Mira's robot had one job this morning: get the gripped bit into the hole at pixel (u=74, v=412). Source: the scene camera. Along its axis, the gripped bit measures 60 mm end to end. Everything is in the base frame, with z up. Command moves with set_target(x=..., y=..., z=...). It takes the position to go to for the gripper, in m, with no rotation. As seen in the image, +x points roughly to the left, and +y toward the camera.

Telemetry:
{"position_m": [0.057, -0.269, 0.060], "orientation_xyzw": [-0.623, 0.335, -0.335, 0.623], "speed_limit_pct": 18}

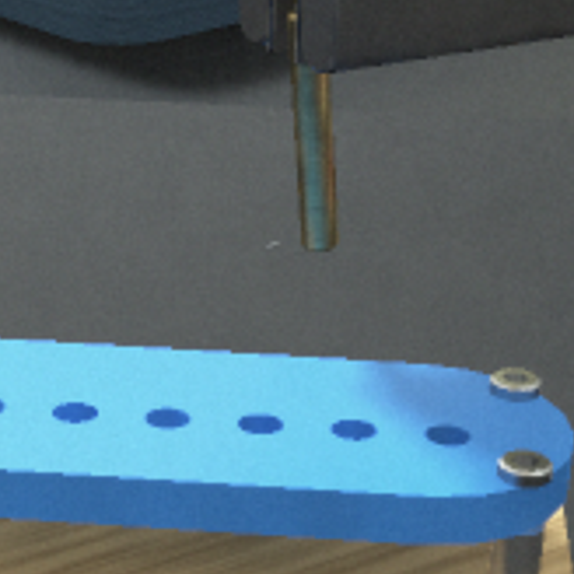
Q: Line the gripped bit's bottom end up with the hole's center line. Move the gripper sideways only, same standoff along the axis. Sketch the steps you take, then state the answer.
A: Now at [0.057, -0.269, 0.060]
Move by [0.025, 0.029, 0.000]
x: 0.057 + 0.025 = 0.082
y: -0.269 + 0.029 = -0.240
z: 0.060 + 0.000 = 0.060
Final answer: set_target(x=0.082, y=-0.240, z=0.060)
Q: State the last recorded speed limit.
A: 18%
